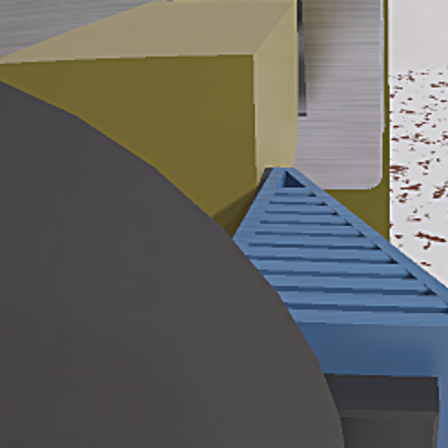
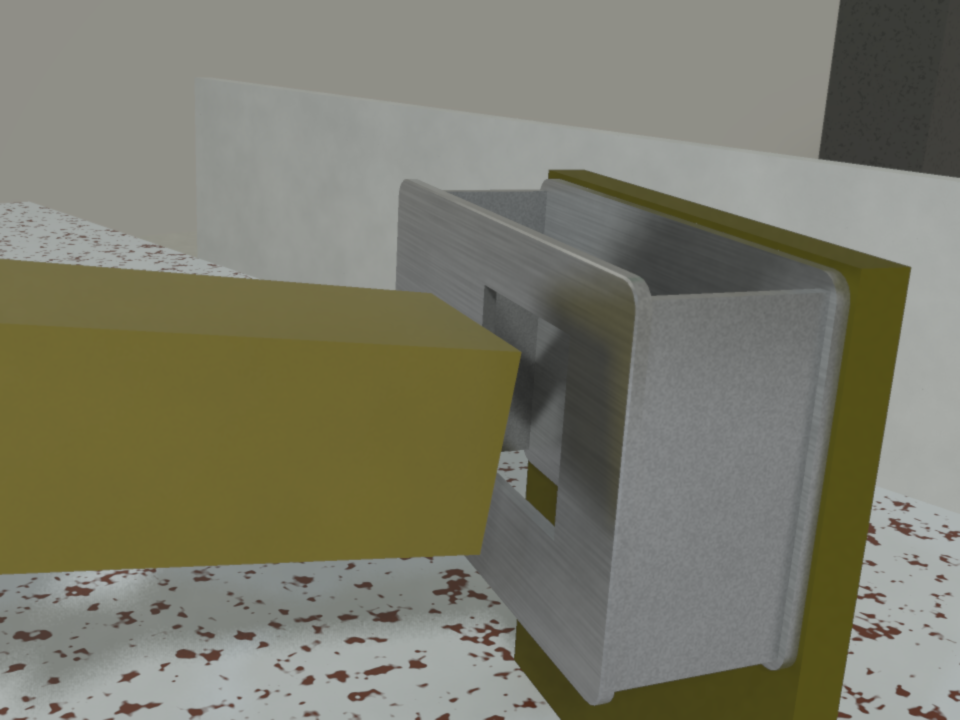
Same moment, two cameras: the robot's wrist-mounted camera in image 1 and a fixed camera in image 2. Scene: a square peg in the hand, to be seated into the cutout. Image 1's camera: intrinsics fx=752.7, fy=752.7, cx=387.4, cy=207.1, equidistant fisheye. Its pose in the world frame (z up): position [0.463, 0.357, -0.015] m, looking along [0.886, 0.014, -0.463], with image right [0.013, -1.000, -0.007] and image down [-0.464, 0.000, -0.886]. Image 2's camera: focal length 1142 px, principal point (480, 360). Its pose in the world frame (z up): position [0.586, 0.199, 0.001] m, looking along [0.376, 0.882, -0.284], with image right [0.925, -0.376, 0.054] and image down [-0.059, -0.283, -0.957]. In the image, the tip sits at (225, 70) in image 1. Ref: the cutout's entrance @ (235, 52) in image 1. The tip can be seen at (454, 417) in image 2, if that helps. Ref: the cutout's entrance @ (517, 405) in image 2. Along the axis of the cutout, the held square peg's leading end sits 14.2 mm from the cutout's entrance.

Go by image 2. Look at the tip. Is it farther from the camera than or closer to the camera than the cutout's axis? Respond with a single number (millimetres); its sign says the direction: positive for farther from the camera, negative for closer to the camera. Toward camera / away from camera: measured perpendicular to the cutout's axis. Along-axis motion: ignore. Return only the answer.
1
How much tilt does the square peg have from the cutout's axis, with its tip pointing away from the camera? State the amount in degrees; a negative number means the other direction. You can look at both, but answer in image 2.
7
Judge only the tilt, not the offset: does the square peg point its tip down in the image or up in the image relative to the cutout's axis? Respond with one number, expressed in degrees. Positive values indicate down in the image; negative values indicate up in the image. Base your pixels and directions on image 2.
5
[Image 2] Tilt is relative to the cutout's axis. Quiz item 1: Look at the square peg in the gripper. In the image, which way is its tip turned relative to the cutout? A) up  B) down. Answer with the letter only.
B
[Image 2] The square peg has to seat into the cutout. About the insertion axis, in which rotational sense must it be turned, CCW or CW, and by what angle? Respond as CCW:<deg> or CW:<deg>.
CCW:2
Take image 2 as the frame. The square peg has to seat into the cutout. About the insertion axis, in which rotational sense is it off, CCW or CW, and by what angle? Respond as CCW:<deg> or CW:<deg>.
CW:2
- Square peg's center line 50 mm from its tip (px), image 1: (193, 107)
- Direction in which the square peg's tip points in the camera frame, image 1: [-0.06, -0.34, 0.94]
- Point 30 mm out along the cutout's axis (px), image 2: (381, 417)
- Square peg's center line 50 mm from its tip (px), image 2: (216, 411)
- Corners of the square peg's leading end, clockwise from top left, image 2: (431, 293), (521, 351), (480, 554), (399, 470)
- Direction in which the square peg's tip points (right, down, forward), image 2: [0.88, 0.04, 0.47]
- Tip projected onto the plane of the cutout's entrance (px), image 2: (516, 411)
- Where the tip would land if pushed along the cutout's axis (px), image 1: (235, 56)
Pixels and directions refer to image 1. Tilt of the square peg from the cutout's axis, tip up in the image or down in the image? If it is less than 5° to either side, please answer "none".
Down
